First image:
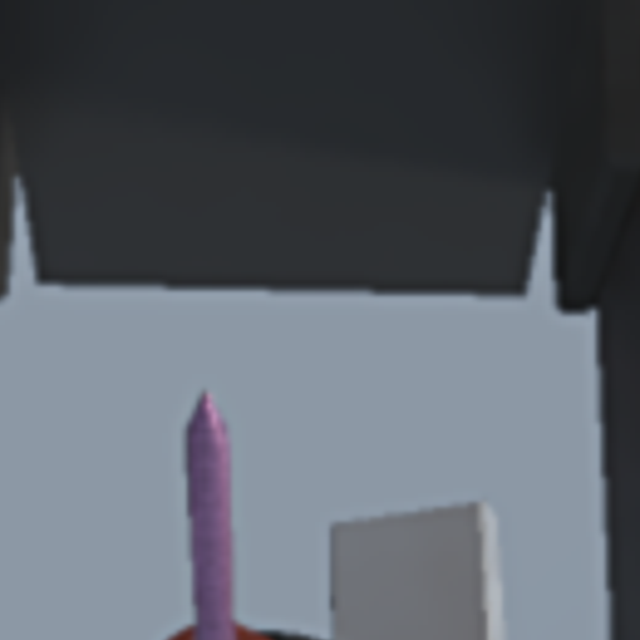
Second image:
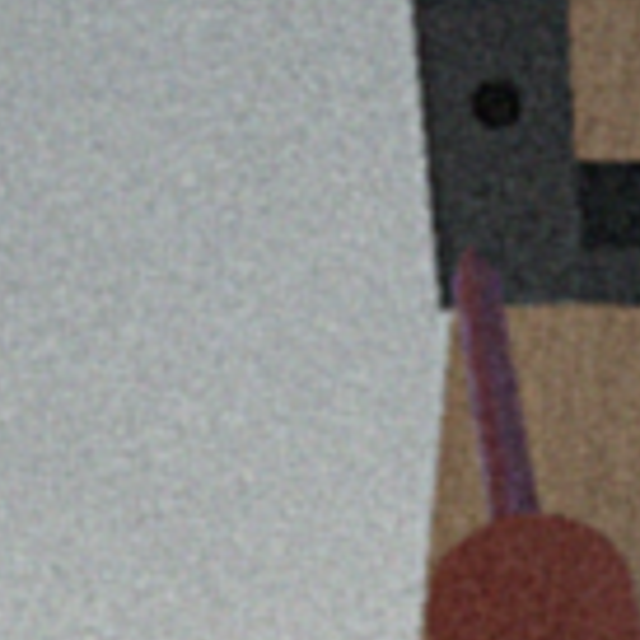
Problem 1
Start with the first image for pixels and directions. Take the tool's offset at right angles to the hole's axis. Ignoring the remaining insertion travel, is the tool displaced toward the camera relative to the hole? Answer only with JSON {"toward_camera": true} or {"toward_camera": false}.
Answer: {"toward_camera": false}

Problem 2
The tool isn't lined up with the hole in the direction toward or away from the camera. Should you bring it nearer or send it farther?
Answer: Nearer

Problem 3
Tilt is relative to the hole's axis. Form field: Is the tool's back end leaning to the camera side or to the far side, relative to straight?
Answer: The back end leans 6° to the camera side.

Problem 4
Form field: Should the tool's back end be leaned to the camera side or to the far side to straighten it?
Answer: The back end should be leaned 6° to the far side.

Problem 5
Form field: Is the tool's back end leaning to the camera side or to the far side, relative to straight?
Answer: The back end leans 6° to the camera side.
